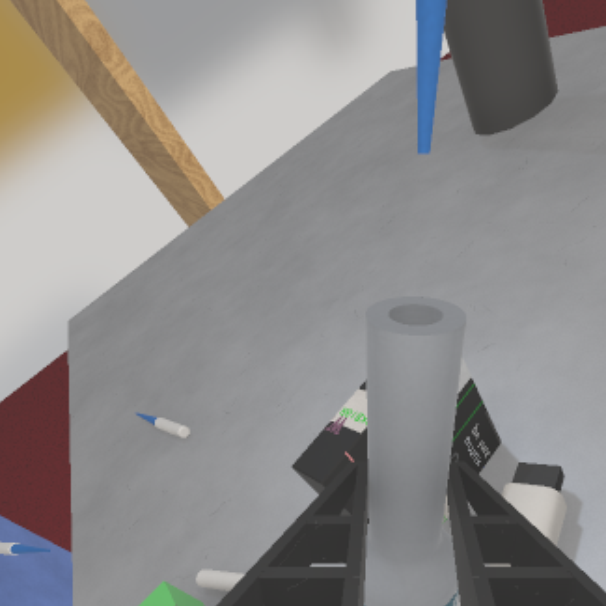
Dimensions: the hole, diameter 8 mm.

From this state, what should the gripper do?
It's lined up and straight, so slide it straight in.
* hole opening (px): (415, 314)
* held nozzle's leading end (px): (423, 153)
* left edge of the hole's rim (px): (388, 313)
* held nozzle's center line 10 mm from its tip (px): (429, 45)
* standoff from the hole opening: 20.1 mm
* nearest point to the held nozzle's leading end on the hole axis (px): (423, 153)
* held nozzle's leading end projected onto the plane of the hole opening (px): (415, 314)
